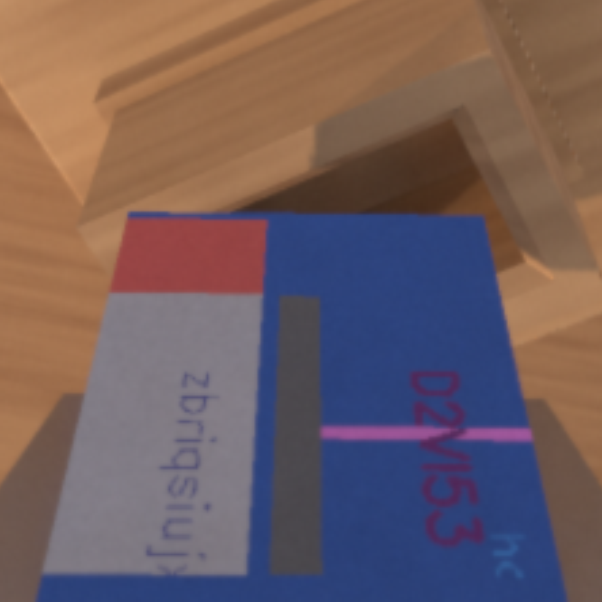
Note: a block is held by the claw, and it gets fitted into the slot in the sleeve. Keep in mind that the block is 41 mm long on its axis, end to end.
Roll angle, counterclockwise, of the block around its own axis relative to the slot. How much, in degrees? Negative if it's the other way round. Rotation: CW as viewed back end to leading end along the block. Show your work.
Across its leading end, its midline runs from (133, 291) to (475, 294)
Matched to the slot, that would run from (156, 351) to (462, 231)
So it's rolled about 27° clockwise
Answer: -27
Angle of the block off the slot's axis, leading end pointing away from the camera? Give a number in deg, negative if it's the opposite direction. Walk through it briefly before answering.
Leading end at (304, 293)
20 mm back along its center line: (303, 474)
If it were straight, that would be at (301, 463)
The difference has a component of 11.1 px farther from the camera
At about 9.94 px/mm, that's 11.1 / 9.94 = 1.1 mm
Its back end leans asin(1.1 / 20) = 3° that way, so its leading end points closer to the camera
Answer: -3
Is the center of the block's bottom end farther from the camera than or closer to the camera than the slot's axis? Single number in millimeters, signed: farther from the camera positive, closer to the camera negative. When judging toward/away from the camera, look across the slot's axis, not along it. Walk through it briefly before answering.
Leading end at (304, 293), slot at (346, 262)
Gap along the axis ≈ 9.7 mm
Pushed straight in, it lands at (306, 230)
Its miss has a component of 32.7 px closer to the camera
Scale that way ≈ 8.19 px/mm
Offset = 32.7 / 8.19 = 4.0 mm
Answer: -4.0
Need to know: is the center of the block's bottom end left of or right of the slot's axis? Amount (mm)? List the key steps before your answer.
Leading end at (304, 293), slot at (346, 262)
Gap along the axis ≈ 9.7 mm
Pushed straight in, it lands at (306, 230)
Its miss has a component of 40.2 px left
Scale that way ≈ 9.83 px/mm
Offset = 40.2 / 9.83 = 4.1 mm
Answer: 4.1 mm left
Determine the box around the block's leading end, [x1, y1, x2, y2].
[128, 210, 483, 369]
